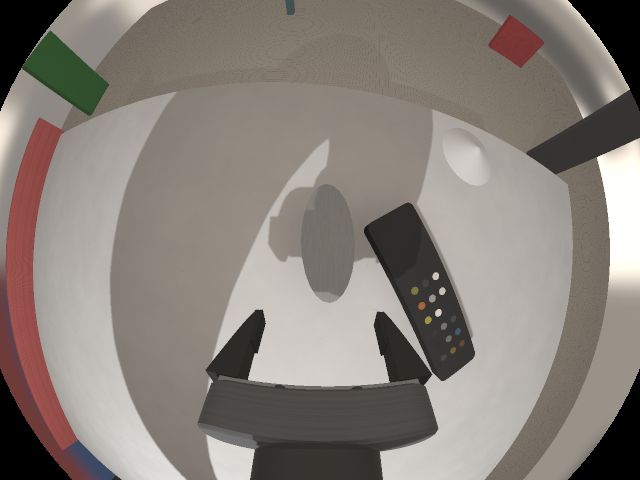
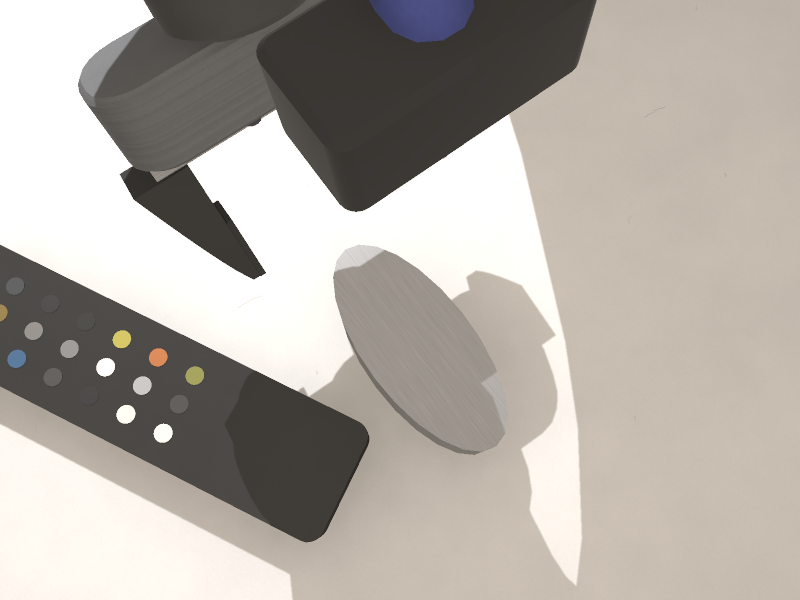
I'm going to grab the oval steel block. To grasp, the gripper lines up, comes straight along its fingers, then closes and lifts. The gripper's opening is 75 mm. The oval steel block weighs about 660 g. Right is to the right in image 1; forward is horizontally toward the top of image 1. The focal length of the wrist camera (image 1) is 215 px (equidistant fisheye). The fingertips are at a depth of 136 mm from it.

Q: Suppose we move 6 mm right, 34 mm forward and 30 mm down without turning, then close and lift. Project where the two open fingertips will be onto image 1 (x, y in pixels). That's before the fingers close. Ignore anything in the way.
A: (280, 265) and (373, 267)

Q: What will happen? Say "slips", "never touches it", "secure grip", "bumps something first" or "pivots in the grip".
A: secure grip

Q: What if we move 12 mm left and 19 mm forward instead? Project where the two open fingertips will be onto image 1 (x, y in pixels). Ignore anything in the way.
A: (246, 288) and (357, 292)

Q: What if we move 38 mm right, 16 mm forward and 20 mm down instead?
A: (320, 290) and (414, 288)

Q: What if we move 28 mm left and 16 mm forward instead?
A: (226, 290) and (334, 296)

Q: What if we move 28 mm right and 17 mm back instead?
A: (306, 341) and (410, 337)
